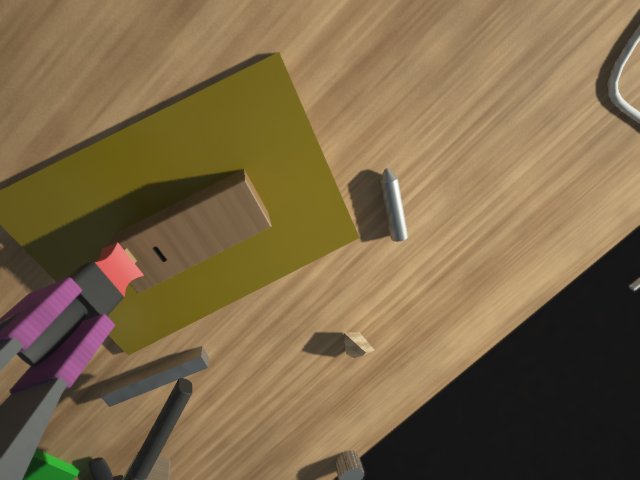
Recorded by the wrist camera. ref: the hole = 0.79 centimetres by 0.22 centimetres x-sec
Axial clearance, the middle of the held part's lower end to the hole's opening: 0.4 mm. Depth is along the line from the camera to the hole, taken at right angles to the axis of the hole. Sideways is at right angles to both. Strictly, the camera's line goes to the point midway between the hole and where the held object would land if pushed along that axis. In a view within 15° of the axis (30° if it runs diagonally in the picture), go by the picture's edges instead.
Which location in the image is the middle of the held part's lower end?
[130, 254]
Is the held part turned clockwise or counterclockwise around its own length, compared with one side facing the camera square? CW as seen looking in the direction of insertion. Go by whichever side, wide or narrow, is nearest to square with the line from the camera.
Clockwise
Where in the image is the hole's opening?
[159, 254]
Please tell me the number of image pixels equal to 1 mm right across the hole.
2.5
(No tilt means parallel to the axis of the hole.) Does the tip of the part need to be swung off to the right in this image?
No.
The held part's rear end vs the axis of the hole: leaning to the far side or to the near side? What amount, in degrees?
16 deg to the far side
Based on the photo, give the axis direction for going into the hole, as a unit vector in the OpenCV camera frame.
[-0.22, -0.39, 0.89]
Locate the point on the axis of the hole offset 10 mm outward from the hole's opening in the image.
[155, 265]
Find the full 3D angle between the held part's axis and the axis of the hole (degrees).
20
